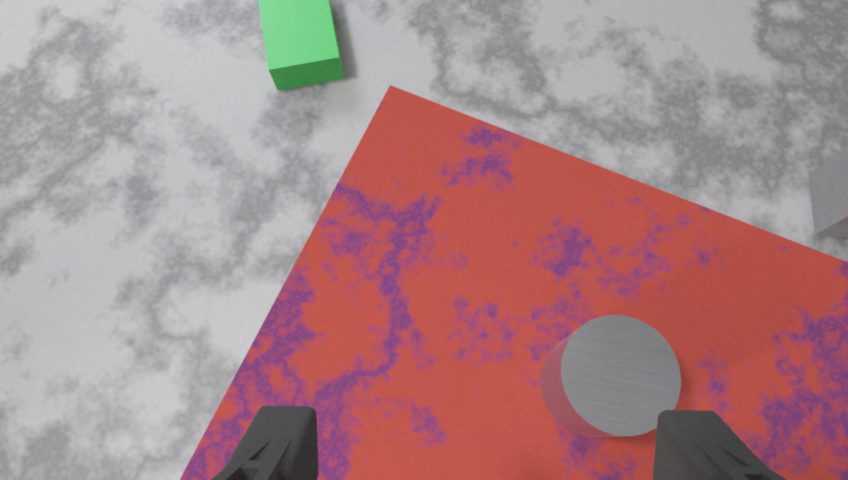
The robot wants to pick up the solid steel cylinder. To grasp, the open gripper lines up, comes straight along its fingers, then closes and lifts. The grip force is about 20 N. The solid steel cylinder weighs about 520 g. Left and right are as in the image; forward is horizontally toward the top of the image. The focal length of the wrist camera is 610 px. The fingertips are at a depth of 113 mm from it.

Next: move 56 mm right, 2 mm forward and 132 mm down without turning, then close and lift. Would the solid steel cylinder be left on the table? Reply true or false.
true
